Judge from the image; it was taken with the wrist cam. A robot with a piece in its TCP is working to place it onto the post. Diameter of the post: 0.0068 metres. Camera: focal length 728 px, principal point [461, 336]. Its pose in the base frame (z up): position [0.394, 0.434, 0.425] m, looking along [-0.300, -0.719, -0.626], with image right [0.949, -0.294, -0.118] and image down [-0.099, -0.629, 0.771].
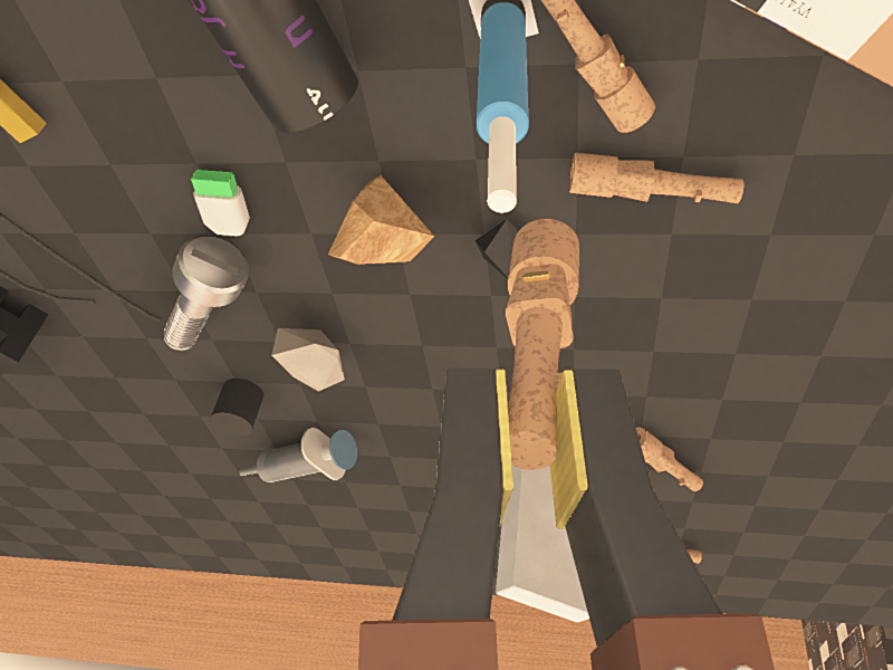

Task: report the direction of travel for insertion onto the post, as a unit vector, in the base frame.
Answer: [-0.08, 0.00, -1.00]

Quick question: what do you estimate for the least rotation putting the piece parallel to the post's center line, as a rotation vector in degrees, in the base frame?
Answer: [12, 2, -1]

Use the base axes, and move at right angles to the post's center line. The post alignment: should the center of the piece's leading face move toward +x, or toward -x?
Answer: -x

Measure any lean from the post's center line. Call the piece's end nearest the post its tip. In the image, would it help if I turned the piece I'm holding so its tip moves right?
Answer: No

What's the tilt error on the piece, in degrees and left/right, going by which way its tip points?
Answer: 5° right

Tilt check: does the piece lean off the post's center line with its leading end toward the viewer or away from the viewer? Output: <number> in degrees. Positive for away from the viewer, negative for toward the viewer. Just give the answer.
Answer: +11

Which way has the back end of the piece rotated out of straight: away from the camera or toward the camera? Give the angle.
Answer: Toward the camera, 11°

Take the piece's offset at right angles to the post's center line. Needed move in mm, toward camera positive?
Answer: 1.7 mm

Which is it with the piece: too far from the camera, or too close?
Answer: Too far from the camera, 1.7 mm.

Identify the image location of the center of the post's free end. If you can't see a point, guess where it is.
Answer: [501, 203]

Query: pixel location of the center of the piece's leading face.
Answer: [546, 246]

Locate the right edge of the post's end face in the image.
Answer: [512, 203]

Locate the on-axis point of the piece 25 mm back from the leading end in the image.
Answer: [540, 314]

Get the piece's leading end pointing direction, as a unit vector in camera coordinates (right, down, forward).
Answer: [0.14, -0.62, 0.77]

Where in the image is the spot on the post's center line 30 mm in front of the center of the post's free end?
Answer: [501, 296]

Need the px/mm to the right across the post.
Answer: 4.3

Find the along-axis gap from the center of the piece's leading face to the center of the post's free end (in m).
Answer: 0.0135

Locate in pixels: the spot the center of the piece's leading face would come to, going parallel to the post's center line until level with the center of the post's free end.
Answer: [544, 207]

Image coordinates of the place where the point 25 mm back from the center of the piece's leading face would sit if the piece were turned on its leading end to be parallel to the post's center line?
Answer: [550, 331]
